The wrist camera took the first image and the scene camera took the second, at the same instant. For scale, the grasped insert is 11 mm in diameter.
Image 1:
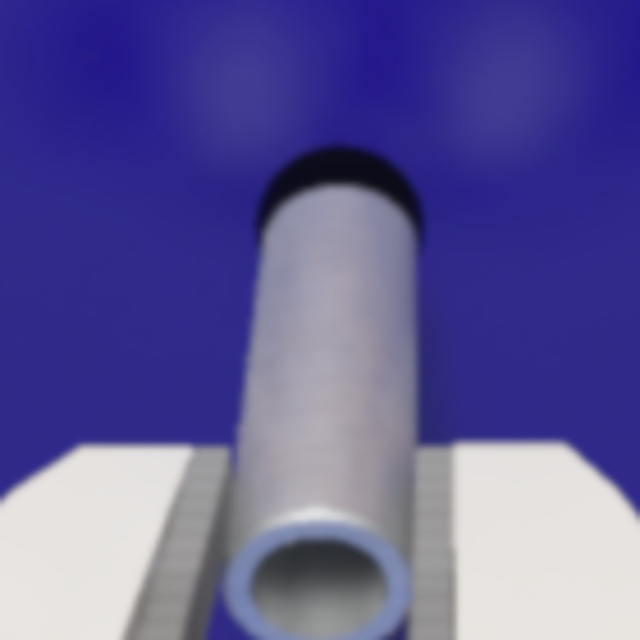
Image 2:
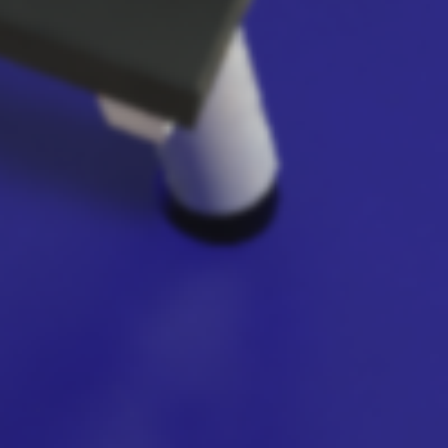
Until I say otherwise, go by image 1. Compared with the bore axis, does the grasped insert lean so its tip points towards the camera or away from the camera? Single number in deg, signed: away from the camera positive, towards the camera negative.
-16
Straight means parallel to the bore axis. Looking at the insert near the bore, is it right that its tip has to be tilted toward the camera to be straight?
No
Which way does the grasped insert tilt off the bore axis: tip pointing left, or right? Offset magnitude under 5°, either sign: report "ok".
ok
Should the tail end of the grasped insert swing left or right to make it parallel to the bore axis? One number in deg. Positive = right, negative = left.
-4
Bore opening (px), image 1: [340, 227]
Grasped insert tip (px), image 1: [340, 250]
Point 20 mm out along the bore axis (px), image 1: [321, 332]
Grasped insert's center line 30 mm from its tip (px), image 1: [320, 570]
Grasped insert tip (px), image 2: [220, 168]
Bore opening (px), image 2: [216, 191]
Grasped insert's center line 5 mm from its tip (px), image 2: [212, 139]
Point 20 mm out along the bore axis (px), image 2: [238, 85]
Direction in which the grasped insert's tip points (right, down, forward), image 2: [0.27, 0.71, 0.65]
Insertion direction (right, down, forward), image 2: [0.00, 0.66, 0.75]
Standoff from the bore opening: 4.9 mm
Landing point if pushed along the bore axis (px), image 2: [215, 193]
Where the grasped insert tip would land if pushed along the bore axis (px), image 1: [344, 227]
